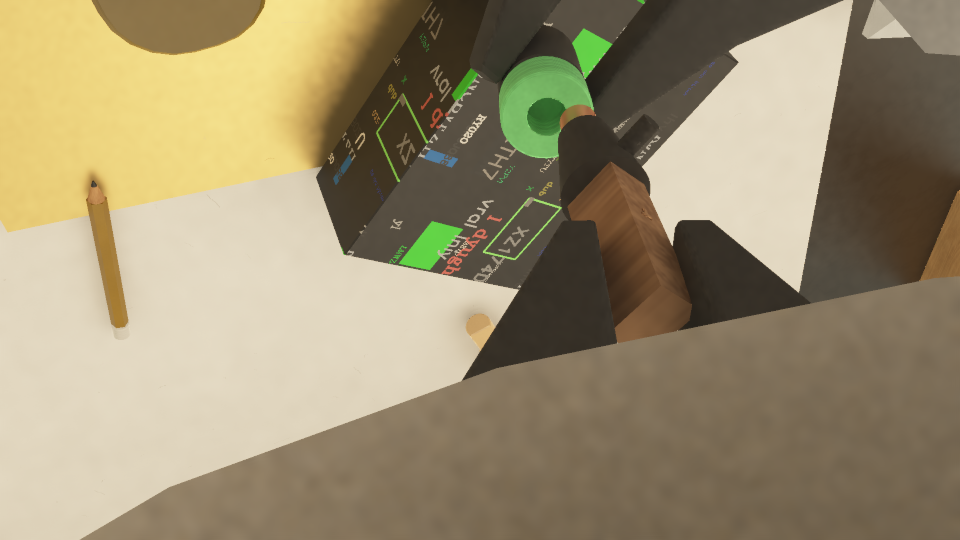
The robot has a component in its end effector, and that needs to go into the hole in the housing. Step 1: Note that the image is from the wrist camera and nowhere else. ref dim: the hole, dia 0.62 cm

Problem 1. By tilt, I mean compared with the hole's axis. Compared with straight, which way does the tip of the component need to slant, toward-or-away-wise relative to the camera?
Away from the camera
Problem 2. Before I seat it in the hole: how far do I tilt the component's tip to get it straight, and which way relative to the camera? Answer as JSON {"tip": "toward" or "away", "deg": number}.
{"tip": "away", "deg": 5}
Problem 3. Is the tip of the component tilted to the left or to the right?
The tip is tilted to the left.
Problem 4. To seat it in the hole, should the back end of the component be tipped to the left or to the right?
left
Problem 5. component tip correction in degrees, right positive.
3
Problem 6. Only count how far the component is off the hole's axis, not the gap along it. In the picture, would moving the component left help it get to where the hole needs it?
Yes
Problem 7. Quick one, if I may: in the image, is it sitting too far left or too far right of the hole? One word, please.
right
